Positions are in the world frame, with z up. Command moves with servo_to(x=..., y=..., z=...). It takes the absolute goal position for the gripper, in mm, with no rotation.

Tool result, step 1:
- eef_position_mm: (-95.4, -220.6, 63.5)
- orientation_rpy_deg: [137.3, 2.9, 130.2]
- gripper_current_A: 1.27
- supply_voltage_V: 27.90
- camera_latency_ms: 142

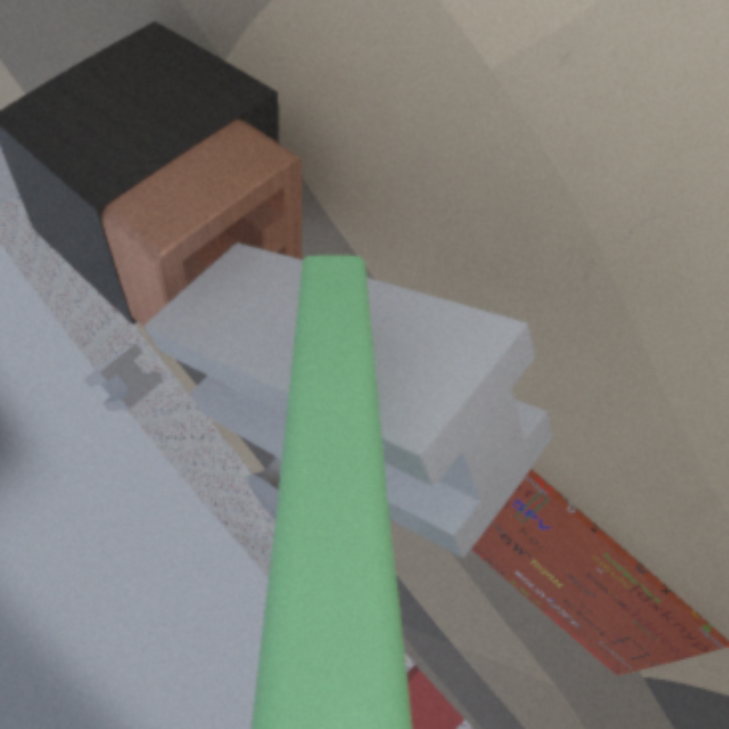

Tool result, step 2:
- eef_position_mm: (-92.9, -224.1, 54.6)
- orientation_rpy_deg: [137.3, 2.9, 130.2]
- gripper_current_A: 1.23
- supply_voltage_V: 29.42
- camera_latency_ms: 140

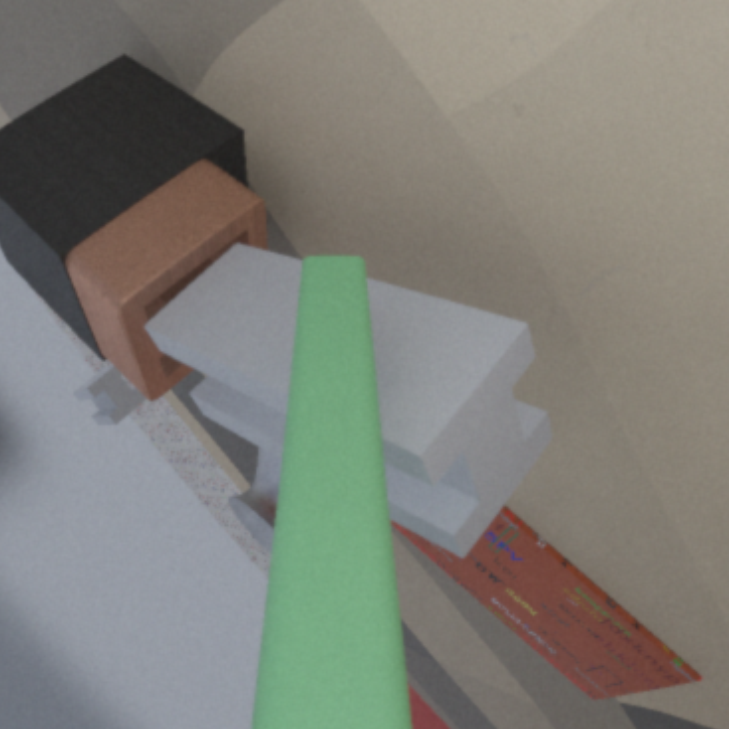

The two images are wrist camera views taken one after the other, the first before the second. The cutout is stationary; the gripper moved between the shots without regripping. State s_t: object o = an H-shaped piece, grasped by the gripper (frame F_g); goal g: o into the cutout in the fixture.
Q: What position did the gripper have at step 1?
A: (-95.4, -220.6, 63.5)
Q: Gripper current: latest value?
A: 1.23 A
